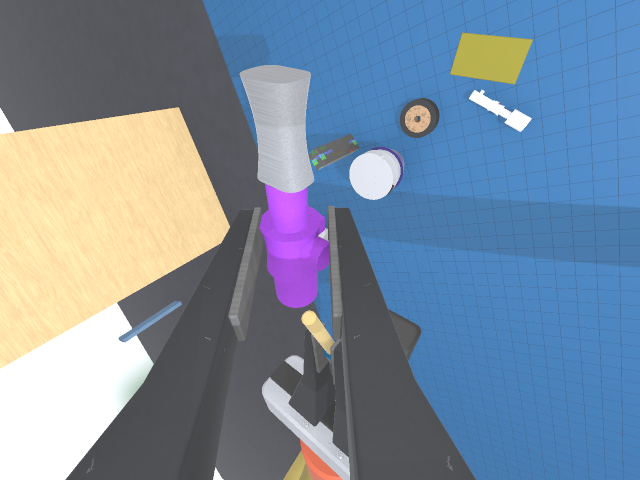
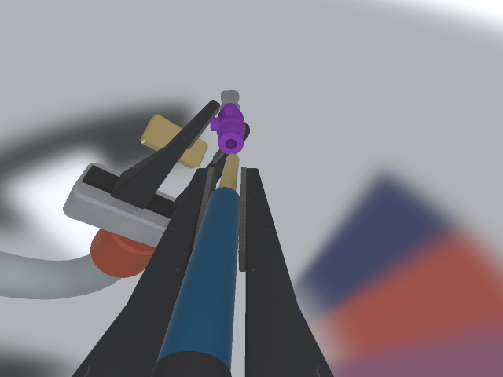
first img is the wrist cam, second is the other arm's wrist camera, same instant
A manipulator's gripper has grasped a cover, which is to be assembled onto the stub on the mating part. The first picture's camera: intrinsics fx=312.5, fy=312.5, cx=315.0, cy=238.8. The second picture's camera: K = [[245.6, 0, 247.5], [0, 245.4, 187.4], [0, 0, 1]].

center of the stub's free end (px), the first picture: (308, 316)
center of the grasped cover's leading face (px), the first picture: (297, 291)
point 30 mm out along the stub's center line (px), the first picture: (286, 288)
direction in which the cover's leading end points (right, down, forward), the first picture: [0.03, 0.74, 0.67]
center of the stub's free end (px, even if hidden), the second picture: (232, 159)
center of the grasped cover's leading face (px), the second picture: (231, 144)
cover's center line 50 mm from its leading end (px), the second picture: (230, 111)
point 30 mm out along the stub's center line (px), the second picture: (235, 145)
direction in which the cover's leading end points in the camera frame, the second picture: [0.06, 0.66, -0.75]
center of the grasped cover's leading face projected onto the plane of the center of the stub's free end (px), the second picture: (228, 155)
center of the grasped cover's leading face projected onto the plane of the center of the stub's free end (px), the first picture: (314, 316)

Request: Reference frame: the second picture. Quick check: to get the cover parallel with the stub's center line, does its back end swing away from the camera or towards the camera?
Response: away

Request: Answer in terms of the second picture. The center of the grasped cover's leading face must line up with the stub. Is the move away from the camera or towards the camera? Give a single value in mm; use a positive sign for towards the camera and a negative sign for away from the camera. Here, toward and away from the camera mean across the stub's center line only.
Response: -1

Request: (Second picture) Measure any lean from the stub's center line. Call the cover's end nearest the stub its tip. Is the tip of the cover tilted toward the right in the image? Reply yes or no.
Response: yes

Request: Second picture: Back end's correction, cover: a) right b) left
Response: a
